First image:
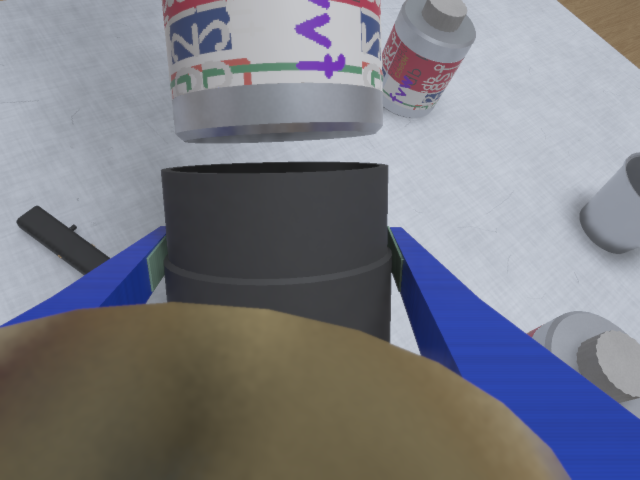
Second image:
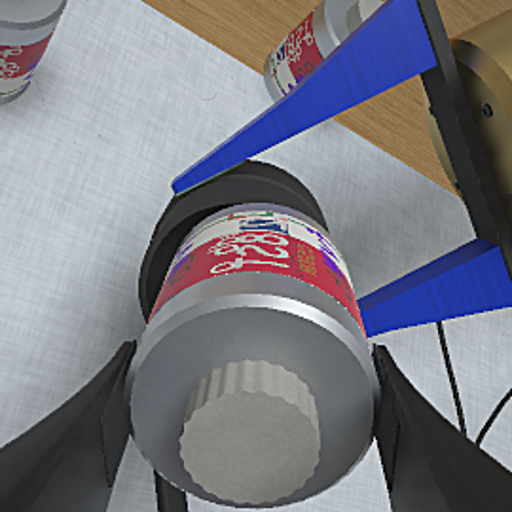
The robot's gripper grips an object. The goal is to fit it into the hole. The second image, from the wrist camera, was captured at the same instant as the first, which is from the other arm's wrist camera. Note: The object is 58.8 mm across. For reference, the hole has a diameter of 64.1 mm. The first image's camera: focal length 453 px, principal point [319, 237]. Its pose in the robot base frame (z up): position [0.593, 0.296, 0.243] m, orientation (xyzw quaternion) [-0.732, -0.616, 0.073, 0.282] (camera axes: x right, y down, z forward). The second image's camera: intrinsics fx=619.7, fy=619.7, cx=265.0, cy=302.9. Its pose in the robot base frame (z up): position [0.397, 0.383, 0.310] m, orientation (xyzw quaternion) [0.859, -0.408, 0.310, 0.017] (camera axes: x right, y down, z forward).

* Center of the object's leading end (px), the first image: [281, 138]
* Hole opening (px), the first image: [277, 166]
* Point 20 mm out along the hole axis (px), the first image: [274, 100]
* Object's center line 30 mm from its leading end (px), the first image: [274, 28]
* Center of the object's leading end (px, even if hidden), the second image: [259, 287]
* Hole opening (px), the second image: [238, 294]
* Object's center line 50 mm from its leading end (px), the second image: [254, 367]
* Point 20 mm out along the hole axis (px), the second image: [236, 318]
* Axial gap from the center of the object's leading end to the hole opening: 9 mm
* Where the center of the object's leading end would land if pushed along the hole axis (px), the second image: [259, 278]
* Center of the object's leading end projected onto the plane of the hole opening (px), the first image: [282, 167]

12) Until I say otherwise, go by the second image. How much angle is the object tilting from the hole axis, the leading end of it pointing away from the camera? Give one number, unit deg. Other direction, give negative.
-3

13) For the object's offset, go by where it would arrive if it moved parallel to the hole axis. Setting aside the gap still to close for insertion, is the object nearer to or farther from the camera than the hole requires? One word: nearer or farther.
nearer
